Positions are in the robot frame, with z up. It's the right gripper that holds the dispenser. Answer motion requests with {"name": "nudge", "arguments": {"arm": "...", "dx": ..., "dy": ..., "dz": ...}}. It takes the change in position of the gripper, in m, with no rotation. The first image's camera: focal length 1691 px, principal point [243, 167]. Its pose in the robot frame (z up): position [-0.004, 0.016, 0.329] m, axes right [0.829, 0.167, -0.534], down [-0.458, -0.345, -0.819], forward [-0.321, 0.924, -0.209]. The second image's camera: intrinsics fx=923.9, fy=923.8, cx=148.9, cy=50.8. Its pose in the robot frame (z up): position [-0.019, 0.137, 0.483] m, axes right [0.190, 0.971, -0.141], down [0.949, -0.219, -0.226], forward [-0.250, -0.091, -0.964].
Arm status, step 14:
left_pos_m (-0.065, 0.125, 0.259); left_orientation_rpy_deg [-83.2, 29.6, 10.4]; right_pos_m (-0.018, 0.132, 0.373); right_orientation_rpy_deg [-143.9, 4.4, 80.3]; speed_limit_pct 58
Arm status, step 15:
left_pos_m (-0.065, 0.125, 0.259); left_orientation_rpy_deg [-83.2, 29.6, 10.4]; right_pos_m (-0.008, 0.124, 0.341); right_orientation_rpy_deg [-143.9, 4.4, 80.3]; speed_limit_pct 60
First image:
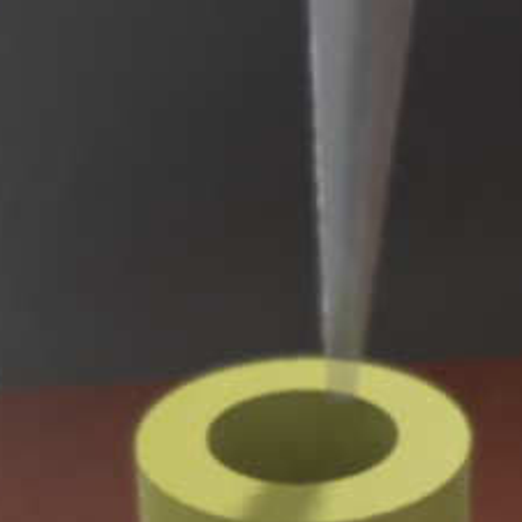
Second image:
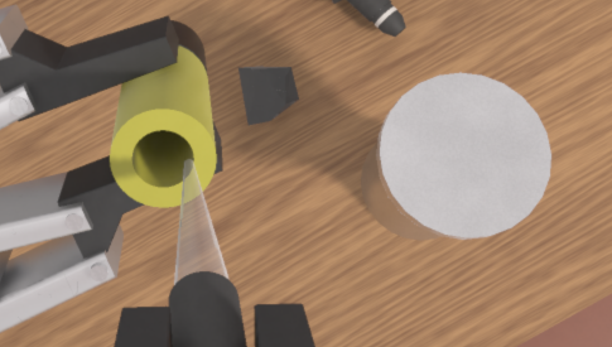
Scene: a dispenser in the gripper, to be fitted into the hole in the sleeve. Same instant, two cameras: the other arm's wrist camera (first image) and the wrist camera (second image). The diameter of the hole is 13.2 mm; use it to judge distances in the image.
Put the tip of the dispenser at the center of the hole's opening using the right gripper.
{"name": "nudge", "arguments": {"arm": "right", "dx": -0.002, "dy": -0.005, "dz": 0.001}}
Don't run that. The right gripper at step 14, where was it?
(-0.018, 0.132, 0.373)
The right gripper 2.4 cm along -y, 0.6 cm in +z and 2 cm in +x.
{"name": "nudge", "arguments": {"arm": "right", "dx": 0.020, "dy": -0.024, "dz": 0.006}}
